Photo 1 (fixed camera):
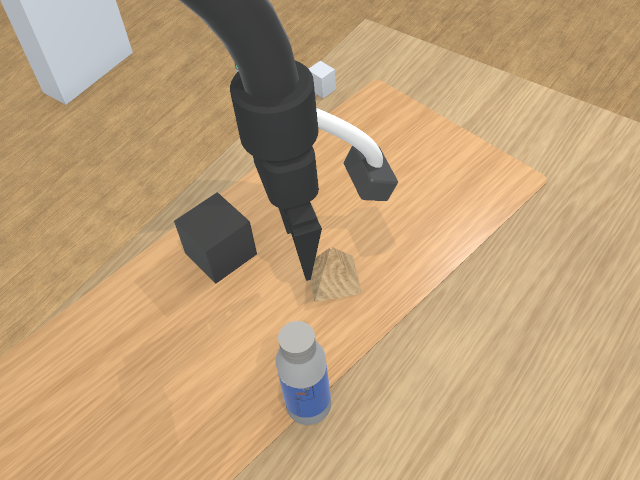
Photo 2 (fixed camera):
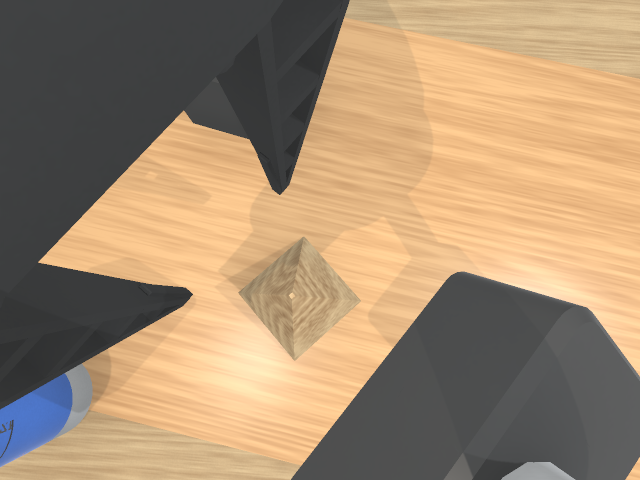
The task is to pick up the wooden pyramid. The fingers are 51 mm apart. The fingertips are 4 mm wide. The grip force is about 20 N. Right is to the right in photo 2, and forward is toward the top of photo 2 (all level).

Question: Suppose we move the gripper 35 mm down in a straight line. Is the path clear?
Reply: Yes
